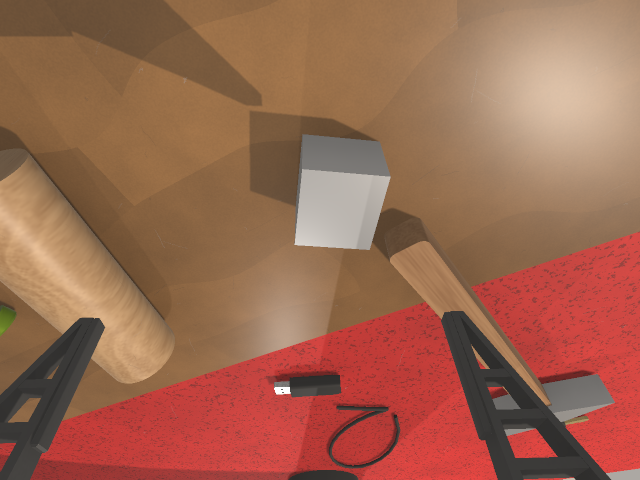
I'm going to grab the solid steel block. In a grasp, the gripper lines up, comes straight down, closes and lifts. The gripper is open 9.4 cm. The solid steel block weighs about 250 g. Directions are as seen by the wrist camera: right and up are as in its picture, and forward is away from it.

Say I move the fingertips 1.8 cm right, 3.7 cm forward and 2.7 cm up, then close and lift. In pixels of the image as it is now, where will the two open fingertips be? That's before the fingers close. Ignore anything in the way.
[209, 229] and [458, 226]

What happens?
The fingers miss it, and close on air.

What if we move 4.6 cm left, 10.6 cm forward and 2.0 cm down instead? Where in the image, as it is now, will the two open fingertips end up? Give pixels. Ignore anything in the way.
[130, 316] and [299, 313]

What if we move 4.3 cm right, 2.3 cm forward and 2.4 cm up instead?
[270, 236] and [544, 233]

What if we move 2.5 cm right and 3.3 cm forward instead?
[224, 301] and [479, 297]

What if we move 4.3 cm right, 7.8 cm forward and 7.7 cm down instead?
[285, 444] and [477, 439]

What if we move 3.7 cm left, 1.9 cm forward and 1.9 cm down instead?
[25, 367] and [313, 361]

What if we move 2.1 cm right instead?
[180, 321] and [517, 315]
